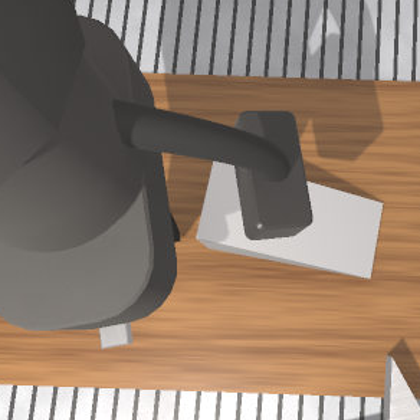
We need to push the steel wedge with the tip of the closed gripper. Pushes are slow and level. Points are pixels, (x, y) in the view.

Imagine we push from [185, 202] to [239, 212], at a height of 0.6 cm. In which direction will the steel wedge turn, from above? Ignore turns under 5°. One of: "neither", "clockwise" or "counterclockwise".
neither
